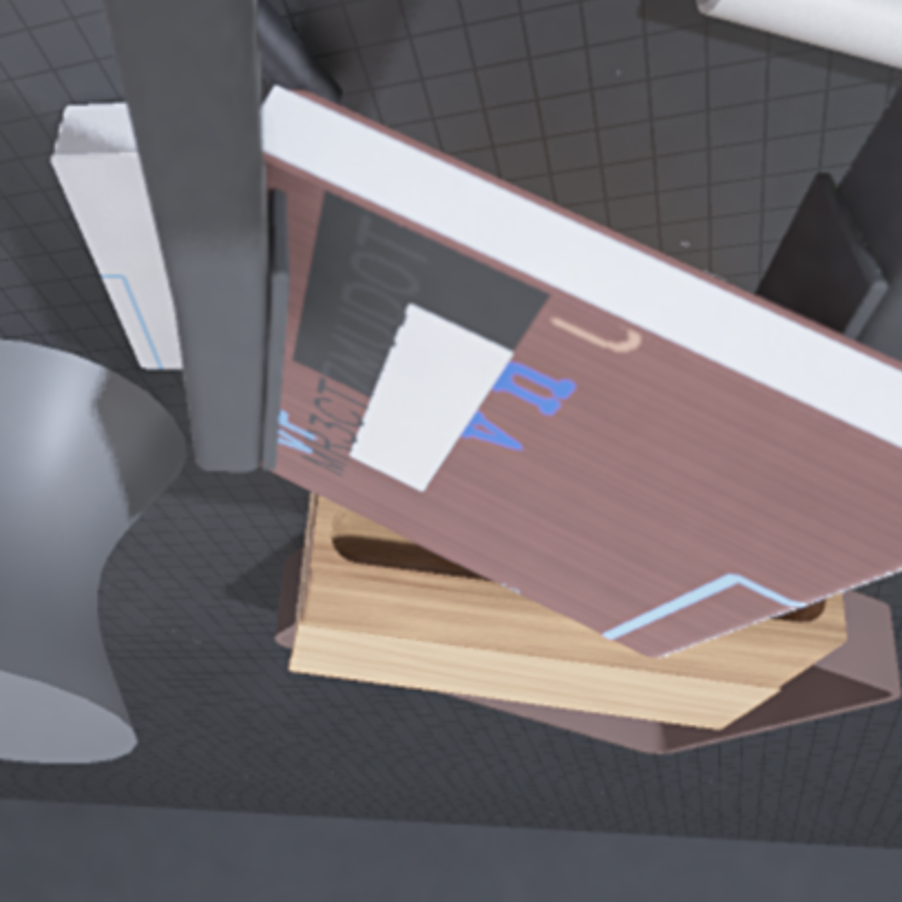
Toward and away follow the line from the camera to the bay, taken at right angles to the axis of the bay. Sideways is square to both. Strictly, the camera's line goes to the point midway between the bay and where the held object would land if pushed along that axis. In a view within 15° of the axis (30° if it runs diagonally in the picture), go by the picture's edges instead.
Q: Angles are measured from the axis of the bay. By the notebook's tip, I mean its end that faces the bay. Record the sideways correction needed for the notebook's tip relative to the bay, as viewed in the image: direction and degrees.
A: Right, 6°
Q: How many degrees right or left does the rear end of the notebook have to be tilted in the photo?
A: 6° left.
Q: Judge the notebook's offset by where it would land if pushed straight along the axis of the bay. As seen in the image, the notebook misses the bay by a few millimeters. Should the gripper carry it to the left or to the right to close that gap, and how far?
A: To the right, 21.0 mm
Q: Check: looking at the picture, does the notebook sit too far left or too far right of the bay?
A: Too far left
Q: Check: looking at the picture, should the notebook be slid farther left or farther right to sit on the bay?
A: Farther right
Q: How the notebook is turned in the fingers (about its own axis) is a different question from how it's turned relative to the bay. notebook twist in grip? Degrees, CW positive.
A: +27°
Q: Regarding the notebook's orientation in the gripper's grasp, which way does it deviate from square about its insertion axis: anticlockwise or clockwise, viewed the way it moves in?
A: Clockwise
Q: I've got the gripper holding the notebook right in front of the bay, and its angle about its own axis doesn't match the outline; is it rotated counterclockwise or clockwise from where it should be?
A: It's rotated 19° clockwise from where it should be.
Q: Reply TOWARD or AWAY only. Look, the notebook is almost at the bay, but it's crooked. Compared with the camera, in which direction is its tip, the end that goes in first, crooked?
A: AWAY
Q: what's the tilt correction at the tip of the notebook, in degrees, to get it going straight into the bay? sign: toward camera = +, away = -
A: +9°
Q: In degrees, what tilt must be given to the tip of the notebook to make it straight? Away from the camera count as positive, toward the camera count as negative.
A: -9°
